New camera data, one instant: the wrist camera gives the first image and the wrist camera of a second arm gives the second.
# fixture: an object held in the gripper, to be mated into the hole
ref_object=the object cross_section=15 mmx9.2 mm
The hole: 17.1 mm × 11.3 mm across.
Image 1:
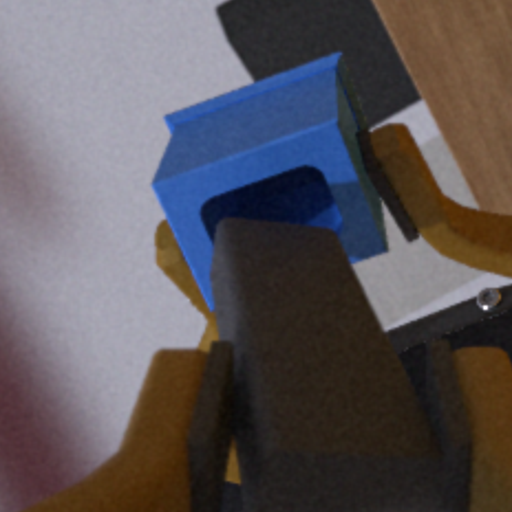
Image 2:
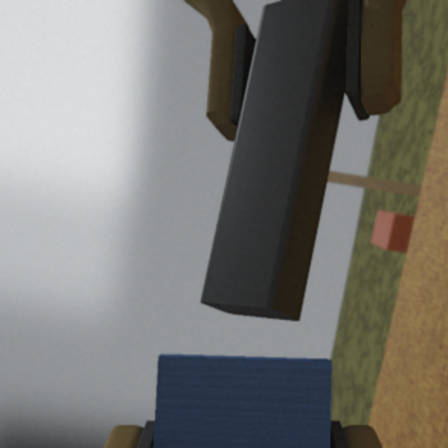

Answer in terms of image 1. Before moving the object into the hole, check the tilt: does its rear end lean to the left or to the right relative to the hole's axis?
Right
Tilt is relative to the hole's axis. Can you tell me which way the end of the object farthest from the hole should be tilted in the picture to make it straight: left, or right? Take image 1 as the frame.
Left
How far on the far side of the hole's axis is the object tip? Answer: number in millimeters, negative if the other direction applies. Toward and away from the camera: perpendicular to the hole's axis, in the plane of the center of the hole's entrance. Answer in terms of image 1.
1.7
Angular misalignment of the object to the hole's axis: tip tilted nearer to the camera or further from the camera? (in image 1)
Further
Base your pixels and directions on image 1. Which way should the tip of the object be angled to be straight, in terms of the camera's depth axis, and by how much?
Toward the camera, 4°
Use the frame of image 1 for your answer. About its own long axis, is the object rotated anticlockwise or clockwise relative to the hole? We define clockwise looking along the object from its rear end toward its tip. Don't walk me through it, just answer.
Clockwise
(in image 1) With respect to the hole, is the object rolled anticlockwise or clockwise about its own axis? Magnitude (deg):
Clockwise, 30°
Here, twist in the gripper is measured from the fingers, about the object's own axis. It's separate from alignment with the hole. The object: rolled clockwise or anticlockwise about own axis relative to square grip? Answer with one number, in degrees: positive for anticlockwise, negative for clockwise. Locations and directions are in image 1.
-10
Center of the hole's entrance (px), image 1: (271, 219)
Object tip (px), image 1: (273, 257)
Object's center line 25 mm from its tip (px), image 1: (303, 350)
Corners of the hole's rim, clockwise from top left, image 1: (193, 203), (318, 159), (348, 236), (227, 277)
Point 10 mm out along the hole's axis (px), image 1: (268, 252)
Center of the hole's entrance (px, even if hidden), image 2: (249, 361)
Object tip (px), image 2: (249, 311)
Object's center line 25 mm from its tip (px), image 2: (279, 163)
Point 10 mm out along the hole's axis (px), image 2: (251, 300)
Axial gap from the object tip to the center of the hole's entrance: 7.8 mm
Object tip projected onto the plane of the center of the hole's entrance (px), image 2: (247, 360)
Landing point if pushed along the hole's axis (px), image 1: (276, 232)
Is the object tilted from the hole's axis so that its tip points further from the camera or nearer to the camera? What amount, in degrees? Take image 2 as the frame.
Further, 1°
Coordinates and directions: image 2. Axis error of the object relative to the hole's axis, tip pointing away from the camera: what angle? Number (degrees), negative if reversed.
1
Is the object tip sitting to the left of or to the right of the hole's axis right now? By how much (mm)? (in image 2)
Left, 0.2 mm
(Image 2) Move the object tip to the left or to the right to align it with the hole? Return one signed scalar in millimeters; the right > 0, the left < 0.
0.2
